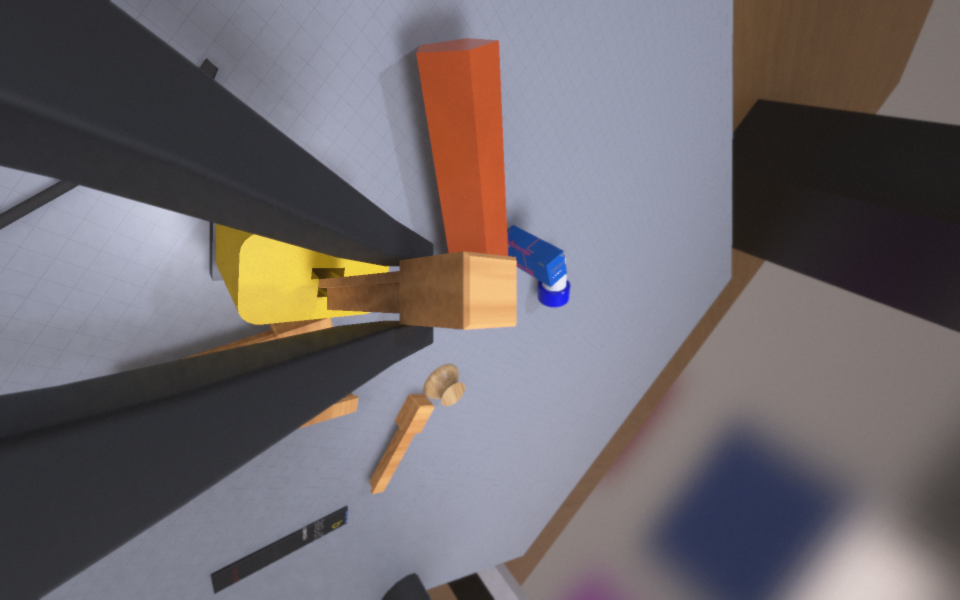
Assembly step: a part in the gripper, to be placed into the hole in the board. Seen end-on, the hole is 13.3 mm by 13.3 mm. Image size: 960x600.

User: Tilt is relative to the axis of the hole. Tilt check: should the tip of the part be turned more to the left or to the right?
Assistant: right
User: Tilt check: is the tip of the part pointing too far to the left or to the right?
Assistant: left
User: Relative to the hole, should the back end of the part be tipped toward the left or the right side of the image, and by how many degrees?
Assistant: Toward the left side, 17.6 degrees
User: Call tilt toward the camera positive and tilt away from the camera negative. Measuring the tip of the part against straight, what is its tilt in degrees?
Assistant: -22.2°
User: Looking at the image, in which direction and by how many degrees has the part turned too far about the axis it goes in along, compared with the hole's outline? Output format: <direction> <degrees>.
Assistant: clockwise 3.9
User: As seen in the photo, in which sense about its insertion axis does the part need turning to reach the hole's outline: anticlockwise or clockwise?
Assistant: anticlockwise
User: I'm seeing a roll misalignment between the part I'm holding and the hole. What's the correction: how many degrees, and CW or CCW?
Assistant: 3.9° CCW
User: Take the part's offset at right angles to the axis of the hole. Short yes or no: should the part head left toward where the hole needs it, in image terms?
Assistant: No
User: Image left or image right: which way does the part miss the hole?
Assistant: Image left
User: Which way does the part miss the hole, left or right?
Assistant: left
